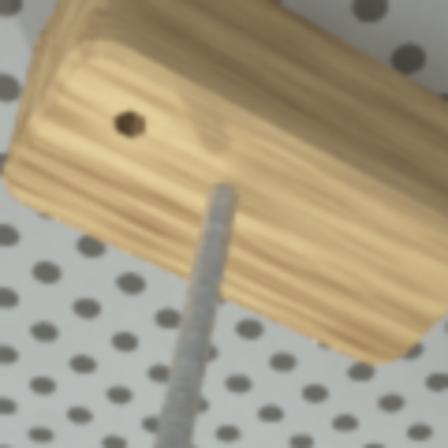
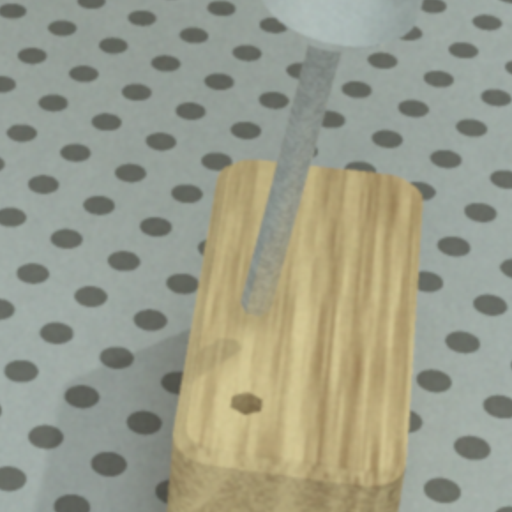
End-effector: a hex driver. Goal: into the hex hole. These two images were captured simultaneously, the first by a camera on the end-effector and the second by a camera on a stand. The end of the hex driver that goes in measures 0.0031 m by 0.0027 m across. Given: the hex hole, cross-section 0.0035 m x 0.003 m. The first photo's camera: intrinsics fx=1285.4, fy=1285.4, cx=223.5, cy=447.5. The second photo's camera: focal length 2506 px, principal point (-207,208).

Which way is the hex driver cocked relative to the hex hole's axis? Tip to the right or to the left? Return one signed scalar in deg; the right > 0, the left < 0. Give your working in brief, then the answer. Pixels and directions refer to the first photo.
Tip at (223,192)
30 mm back along its center line: (174,437)
If it were straight, that would be at (206,421)
The difference has a component of 29.5 px to the left
At about 11.81 px/mm, that's 29.5 / 11.81 = 2.5 mm
Its back end leans asin(2.5 / 30) = 5° that way, so its tip points to the right
Answer: 5

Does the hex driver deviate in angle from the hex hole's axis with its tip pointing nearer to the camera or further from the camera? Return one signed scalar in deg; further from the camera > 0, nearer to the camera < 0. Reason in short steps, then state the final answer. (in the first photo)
If it were straight, the hex driver would be seen about 39° from end-on
It's seen about 44° from end-on
Its back end leans 44 - 39 = 5° further from the camera, so its tip points nearer to the camera
Answer: -5

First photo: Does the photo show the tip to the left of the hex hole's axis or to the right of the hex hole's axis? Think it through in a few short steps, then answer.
Tip at (223,192), hex hole at (130,124)
Gap along the axis ≈ 3.6 mm
Pushed straight in, it lands at (225,169)
Its miss has a component of 99.9 px to the right
Scale that way ≈ 10.1 px/mm
Offset = 99.9 / 10.1 = 9.9 mm
Answer: right

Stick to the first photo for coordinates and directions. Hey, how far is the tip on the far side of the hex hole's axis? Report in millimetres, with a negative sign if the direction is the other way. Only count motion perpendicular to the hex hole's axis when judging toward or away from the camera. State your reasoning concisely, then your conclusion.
The first photo: tip at (223,192), hex hole at (130,124)
The second photo: tip at (255,307), hex hole at (246,403)
Let g be the gap along the axis, d the offset away from the first photo's camera, and s the offset to the right in the first photo
s ≈ 9.9 mm
In the first photo it looks 4.8 mm out along the axis: 0.6 g + 0.8 d - 0.05 s = 4.8
In the second photo it looks -0.1 mm across the axis (right is positive): 0.92 d - 0.38 s = -0.1
Solving: g = 3.5 mm, d = 4.0 mm
Answer: 4.0
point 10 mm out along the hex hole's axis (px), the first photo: (119,189)
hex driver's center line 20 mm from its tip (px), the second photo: (295,158)
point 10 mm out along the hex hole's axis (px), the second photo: (254,326)
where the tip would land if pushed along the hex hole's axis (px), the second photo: (252,334)
